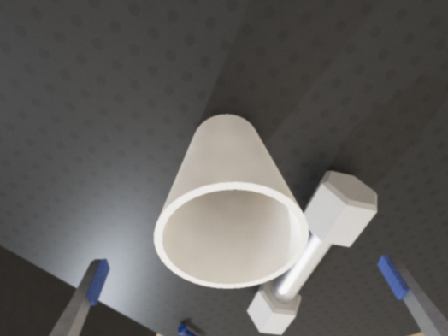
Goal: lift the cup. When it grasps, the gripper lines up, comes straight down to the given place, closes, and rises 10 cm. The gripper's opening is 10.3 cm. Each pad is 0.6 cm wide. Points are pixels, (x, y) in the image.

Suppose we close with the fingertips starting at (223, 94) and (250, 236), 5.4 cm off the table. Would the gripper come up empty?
No
